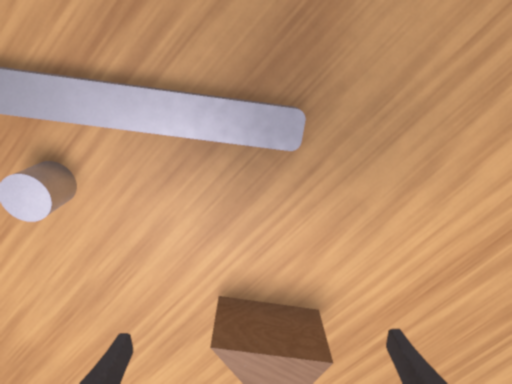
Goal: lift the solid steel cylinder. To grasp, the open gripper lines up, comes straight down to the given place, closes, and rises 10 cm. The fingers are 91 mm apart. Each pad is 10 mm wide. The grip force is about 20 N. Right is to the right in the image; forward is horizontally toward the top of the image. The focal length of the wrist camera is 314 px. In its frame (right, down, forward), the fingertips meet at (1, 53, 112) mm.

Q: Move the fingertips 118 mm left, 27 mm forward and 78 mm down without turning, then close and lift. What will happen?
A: It's held firmly, and lifts cleanly.

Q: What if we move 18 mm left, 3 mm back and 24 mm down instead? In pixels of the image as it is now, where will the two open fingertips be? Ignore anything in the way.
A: (110, 302) and (321, 298)

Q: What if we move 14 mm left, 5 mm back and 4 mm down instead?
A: (100, 344) and (342, 340)

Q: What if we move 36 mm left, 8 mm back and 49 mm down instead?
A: (99, 277) and (277, 274)

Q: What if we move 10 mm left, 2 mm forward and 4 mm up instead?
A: (97, 348) and (362, 344)

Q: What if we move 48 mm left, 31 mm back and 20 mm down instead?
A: (53, 359) and (253, 355)

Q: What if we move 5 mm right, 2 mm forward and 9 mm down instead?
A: (154, 319) and (393, 315)

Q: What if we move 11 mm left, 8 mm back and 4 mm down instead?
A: (109, 350) and (351, 346)

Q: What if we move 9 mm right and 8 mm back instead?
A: (159, 359) and (407, 355)
